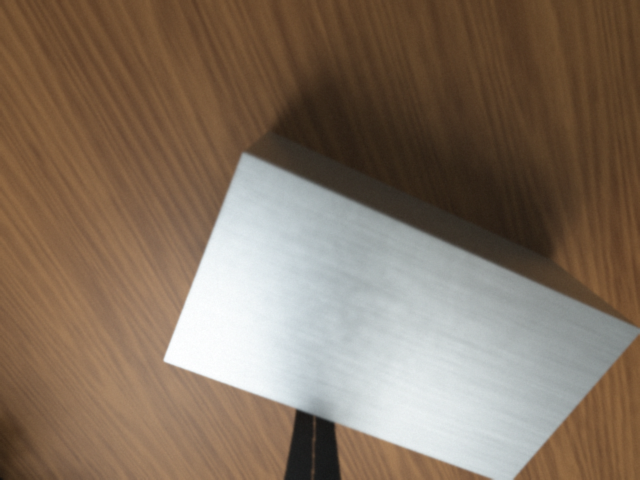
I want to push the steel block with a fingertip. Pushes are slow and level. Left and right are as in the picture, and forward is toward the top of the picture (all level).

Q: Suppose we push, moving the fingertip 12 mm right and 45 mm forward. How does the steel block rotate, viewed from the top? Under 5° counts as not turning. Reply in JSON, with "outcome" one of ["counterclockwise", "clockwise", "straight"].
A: {"outcome": "clockwise"}
